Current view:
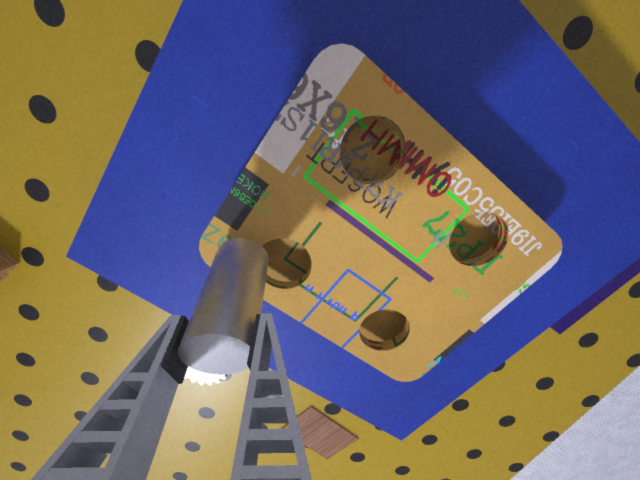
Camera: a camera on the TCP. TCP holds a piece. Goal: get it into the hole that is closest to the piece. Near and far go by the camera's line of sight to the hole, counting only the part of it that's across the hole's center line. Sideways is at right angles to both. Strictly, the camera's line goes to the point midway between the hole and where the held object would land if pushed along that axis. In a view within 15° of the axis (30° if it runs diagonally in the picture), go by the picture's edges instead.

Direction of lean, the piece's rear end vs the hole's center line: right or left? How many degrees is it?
Right, 10°

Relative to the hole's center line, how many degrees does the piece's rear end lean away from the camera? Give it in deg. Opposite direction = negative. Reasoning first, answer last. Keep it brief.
Tip at (242, 258)
30 mm back along its center line: (227, 315)
If it were straight, that would be at (218, 297)
The difference has a component of 15.8 px away from the camera
At about 2.44 px/mm, that's 15.8 / 2.44 = 6.5 mm
Its rear end leans asin(6.5 / 30) = 13° that way, so its tip points towards the camera
So: 13
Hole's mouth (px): (283, 264)
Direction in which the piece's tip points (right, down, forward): [-0.06, -0.60, 0.80]
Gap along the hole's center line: 5.5 mm
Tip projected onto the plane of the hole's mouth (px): (246, 253)
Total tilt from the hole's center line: 16°
